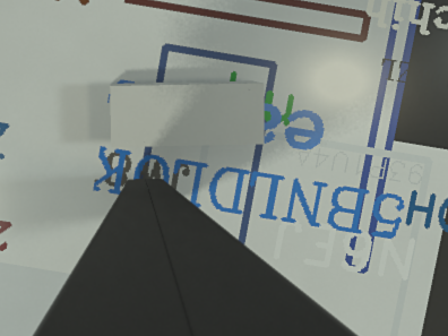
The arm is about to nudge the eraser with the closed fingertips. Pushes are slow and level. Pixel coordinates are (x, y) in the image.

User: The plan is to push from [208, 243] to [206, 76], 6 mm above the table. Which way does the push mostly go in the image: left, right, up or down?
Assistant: up

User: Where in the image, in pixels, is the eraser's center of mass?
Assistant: [184, 112]

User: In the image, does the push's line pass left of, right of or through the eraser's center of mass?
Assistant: Right of it

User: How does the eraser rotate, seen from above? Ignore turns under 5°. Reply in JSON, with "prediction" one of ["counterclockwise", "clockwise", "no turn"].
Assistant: {"prediction": "counterclockwise"}
